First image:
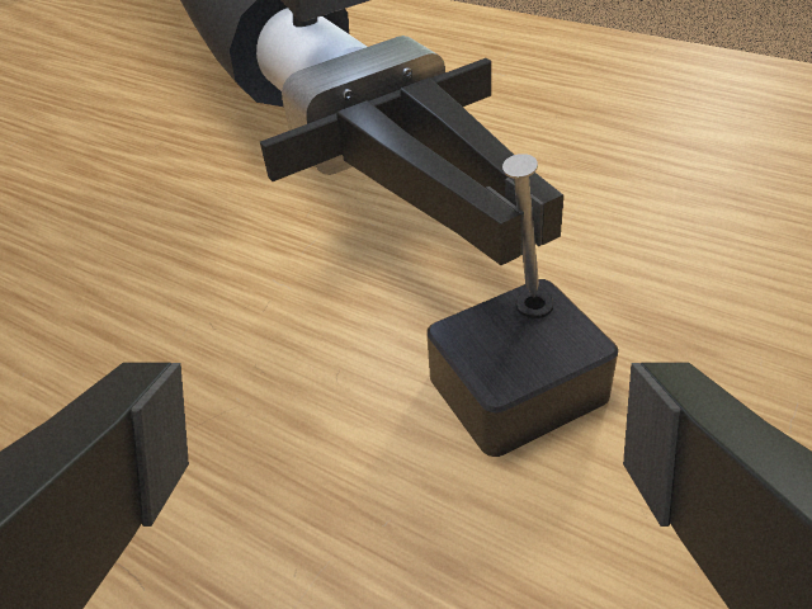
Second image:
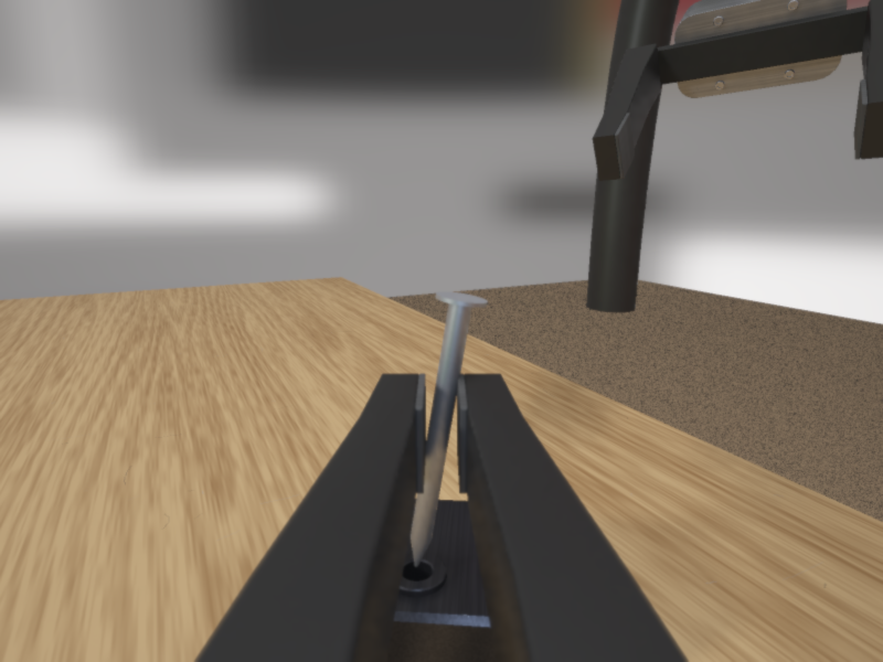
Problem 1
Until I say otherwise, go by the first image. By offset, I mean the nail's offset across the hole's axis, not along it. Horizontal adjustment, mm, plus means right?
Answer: 0.6 mm
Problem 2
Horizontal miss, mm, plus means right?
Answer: -0.6 mm
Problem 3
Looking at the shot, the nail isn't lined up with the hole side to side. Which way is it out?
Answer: Left
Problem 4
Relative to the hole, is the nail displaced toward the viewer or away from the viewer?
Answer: Away from the viewer
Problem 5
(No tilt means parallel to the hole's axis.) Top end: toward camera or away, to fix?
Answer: away
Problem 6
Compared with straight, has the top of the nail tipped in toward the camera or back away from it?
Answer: It has tipped 6.7 degrees in toward the camera.
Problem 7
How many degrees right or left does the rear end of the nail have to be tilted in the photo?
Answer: 6.1° right.
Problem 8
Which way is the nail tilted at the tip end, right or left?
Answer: Right
